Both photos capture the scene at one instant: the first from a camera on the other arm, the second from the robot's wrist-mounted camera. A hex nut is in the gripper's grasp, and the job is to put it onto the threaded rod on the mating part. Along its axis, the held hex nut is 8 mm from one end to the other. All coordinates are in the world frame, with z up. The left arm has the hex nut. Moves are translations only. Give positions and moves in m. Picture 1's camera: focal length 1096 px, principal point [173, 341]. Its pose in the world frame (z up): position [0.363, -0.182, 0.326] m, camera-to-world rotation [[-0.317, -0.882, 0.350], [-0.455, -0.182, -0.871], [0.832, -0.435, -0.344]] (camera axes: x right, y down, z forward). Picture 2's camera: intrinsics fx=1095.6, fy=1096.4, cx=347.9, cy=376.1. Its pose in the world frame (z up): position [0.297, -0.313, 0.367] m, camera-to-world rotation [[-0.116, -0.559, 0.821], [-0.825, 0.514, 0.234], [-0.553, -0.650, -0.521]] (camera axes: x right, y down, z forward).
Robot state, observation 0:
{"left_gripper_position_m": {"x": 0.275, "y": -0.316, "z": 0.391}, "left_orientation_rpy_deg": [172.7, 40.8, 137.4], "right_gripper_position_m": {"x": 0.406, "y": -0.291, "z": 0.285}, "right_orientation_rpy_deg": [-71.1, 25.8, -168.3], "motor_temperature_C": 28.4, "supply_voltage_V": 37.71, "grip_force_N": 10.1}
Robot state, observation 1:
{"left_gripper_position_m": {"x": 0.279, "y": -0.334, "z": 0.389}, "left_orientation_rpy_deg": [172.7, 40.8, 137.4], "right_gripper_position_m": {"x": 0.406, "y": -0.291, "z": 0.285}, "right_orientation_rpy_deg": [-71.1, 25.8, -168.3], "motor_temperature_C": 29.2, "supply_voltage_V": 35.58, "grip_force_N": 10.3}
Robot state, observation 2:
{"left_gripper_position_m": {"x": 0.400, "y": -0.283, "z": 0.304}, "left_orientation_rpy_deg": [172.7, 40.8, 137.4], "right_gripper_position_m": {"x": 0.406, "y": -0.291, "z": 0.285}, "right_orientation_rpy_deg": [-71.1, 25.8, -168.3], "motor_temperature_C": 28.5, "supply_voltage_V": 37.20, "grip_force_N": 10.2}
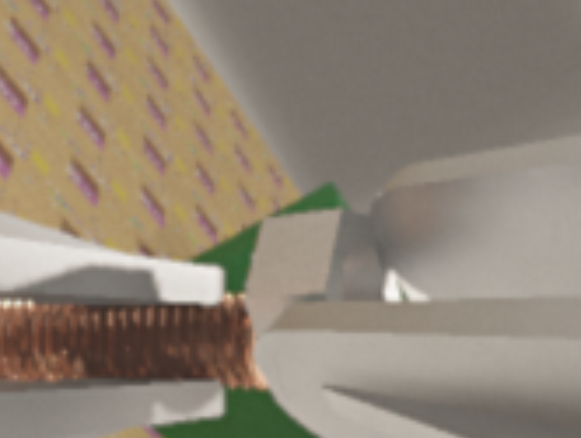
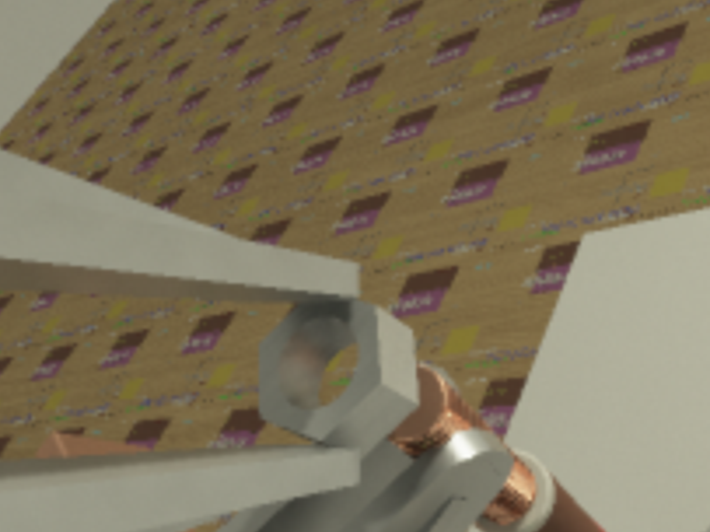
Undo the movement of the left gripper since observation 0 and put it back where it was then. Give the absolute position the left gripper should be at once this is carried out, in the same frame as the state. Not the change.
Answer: {"x": 0.275, "y": -0.316, "z": 0.391}
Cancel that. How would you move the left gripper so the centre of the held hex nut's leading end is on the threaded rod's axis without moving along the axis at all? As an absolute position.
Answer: {"x": 0.397, "y": -0.287, "z": 0.302}
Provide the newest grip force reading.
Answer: 10.2 N
